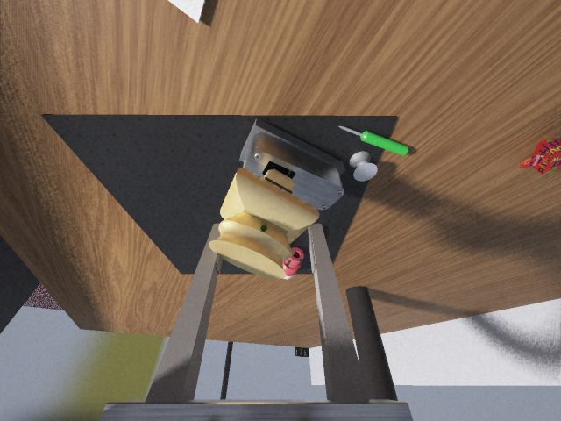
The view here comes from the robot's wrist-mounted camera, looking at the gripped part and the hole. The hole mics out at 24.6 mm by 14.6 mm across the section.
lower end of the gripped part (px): (280, 177)
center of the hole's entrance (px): (279, 173)
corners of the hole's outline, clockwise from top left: (269, 160), (296, 172), (287, 184), (261, 173)
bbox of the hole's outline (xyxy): [261, 160, 296, 184]
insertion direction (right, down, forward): [0.00, -0.76, 0.65]
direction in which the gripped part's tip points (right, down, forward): [0.23, -0.71, 0.67]
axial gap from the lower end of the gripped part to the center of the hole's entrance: 2.2 mm
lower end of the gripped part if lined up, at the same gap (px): (279, 175)
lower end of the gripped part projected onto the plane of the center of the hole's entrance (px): (280, 175)
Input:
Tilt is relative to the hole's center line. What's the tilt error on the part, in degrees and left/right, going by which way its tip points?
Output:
13° right
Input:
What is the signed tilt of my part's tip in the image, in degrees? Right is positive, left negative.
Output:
13°
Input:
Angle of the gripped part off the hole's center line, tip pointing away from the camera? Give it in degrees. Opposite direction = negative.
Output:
+3
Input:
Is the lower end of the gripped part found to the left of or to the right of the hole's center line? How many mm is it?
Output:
right, 0.9 mm
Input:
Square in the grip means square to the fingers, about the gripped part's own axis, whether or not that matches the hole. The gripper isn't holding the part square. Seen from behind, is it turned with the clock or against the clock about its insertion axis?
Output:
It's turned with the clock.
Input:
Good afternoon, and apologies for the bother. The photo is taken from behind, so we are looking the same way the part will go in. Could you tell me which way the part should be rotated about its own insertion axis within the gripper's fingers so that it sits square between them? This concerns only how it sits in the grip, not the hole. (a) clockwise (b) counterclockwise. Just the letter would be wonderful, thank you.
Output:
b
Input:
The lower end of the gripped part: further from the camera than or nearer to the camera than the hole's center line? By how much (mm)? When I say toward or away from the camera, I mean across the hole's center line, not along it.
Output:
further, 2.4 mm
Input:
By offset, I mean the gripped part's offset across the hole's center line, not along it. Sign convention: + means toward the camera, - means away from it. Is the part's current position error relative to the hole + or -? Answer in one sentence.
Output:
The error is -.
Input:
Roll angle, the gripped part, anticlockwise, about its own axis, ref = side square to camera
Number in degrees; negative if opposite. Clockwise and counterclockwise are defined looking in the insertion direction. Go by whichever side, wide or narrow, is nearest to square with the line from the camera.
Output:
-10
